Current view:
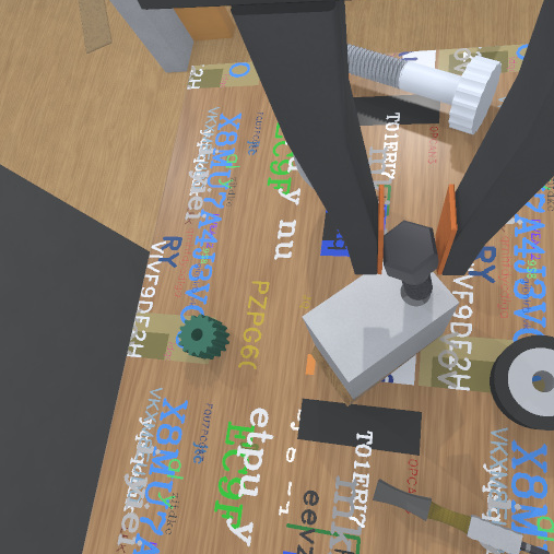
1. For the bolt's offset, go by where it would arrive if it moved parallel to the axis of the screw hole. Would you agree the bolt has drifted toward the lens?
No

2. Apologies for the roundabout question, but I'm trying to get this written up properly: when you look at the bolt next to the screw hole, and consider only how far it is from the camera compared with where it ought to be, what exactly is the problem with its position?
It's too far from the camera

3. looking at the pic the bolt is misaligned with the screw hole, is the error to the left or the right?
to the right

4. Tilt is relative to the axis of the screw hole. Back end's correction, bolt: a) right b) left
a

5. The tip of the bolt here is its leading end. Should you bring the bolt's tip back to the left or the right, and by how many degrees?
The left, 10°

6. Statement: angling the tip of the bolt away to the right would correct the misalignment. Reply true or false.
false
